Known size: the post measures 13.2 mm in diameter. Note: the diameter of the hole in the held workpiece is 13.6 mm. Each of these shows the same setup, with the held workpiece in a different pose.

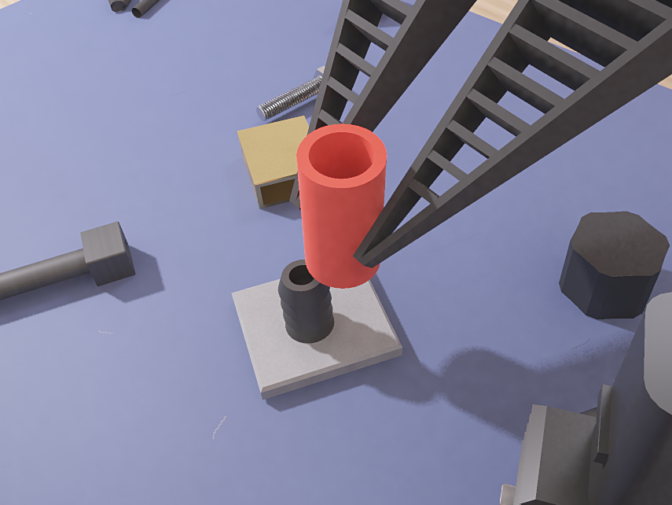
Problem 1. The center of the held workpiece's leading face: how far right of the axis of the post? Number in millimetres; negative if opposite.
10.5
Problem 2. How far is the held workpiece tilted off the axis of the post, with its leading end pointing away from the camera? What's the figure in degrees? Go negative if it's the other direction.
5

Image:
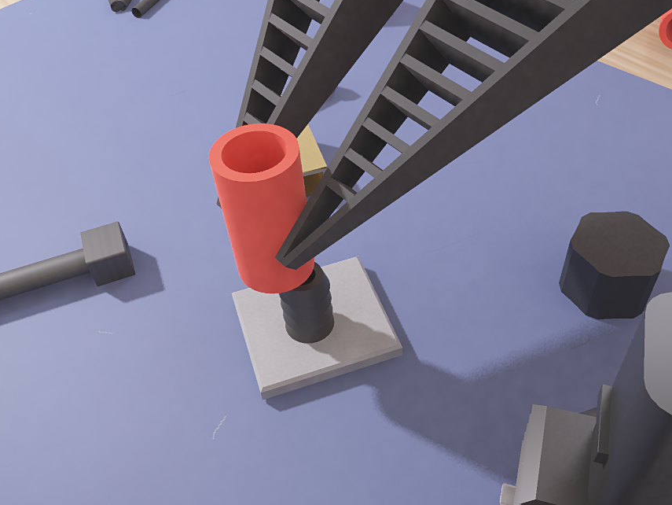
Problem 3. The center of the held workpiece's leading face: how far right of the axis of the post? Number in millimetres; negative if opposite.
-5.7
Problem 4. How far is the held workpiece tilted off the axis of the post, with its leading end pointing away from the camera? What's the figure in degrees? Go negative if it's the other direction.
0

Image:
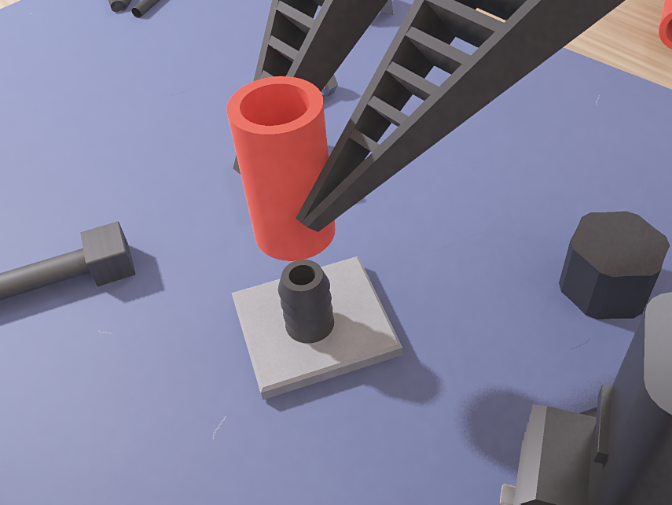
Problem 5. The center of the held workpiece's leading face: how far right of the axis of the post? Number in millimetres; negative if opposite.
0.0
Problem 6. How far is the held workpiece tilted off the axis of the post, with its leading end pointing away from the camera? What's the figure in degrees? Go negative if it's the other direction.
0

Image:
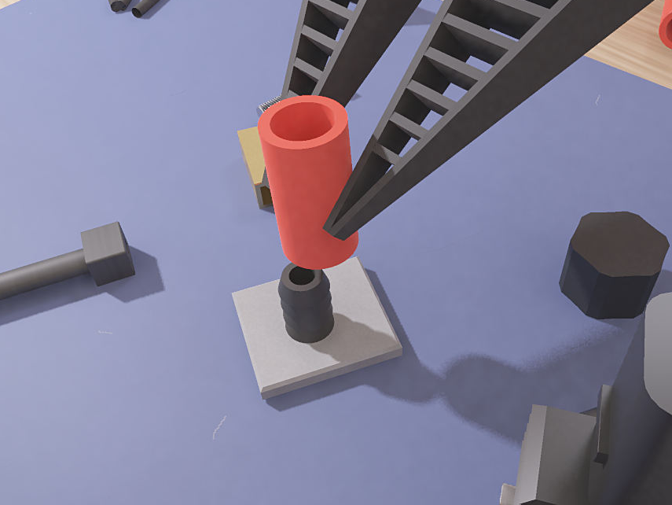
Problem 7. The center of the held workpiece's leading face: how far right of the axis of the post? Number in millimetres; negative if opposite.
5.6
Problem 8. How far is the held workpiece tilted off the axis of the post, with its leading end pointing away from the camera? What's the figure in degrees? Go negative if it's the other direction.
-2

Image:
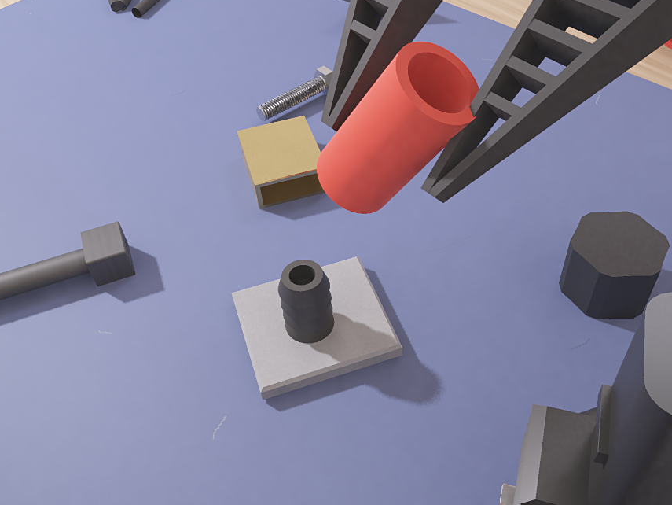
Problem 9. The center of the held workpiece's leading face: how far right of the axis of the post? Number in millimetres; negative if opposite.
14.6
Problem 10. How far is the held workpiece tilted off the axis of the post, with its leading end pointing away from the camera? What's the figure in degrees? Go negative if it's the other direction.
18

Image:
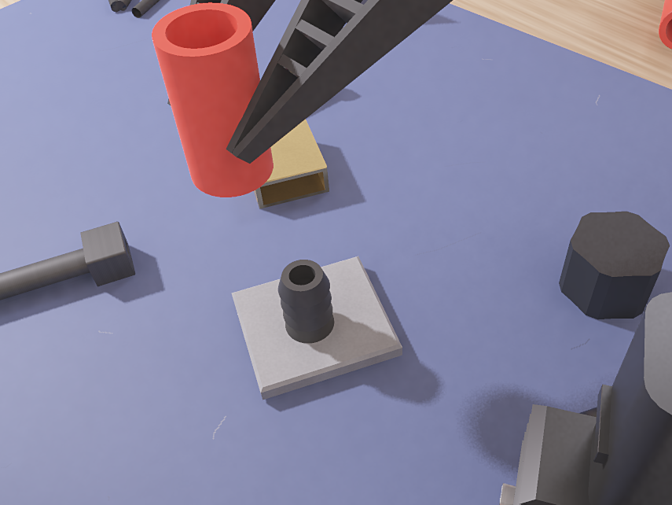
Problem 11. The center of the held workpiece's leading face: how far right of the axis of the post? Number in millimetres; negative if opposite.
-11.2
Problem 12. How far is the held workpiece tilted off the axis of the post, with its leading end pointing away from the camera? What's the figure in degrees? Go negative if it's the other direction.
1

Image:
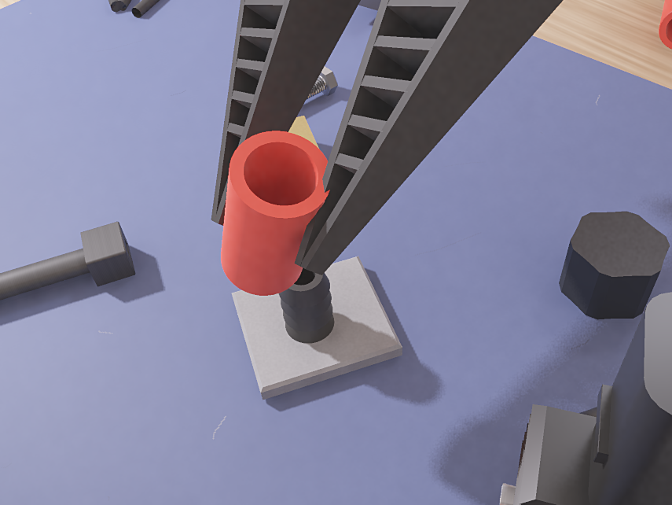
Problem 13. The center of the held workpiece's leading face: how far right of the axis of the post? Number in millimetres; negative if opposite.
-8.4
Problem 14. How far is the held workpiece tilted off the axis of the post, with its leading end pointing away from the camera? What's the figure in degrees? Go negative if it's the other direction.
18

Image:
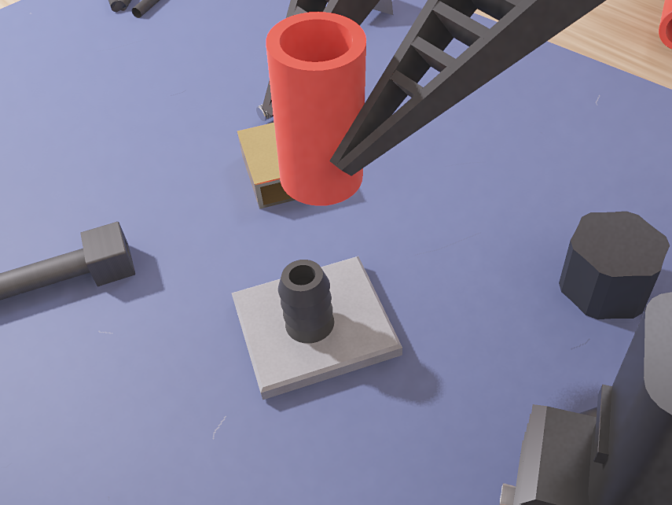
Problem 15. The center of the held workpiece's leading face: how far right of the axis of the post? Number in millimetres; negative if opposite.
7.6
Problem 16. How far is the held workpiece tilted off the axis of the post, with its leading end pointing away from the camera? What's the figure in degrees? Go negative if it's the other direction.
4
